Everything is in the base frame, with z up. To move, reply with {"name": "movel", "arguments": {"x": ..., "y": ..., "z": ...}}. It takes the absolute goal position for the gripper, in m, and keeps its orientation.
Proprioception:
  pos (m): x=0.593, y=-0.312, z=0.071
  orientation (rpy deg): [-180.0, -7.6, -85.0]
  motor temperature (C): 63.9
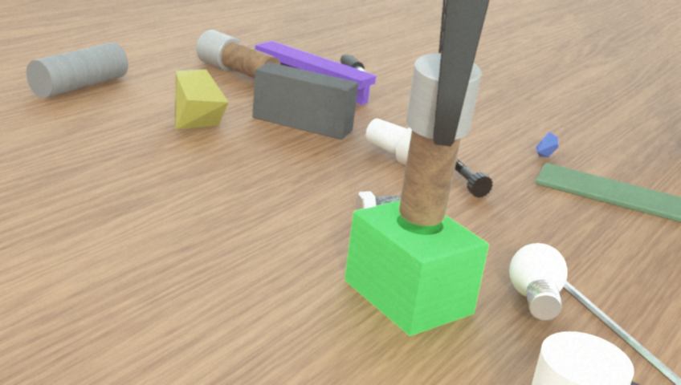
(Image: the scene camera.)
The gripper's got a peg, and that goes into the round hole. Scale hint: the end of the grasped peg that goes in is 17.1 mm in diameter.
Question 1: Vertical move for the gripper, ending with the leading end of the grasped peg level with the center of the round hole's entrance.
{"name": "movel", "arguments": {"x": 0.593, "y": -0.312, "z": 0.066}}
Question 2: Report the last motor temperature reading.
63.9 C
